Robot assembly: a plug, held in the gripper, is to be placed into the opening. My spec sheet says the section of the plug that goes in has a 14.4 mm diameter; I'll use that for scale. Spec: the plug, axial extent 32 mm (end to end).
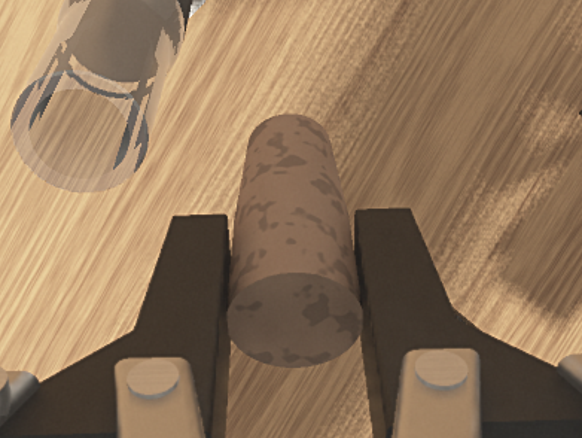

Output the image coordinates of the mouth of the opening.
(79, 134)
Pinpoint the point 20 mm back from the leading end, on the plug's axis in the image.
(292, 246)
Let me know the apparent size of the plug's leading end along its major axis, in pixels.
83
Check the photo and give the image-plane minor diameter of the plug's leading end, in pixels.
66
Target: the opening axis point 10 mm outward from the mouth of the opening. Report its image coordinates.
(66, 167)
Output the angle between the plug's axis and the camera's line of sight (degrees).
37
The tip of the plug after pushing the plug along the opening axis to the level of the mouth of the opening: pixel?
(288, 115)
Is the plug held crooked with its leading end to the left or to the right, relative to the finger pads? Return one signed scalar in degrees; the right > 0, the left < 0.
0
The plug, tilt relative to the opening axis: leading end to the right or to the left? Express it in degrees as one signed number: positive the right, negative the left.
-2
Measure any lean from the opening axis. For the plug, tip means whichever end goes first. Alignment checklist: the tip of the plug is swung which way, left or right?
left
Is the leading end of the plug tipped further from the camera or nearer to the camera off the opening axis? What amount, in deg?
9° nearer
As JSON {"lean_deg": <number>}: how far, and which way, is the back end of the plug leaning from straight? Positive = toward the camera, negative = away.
{"lean_deg": -9}
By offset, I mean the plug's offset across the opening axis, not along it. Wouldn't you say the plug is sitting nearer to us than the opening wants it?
Yes
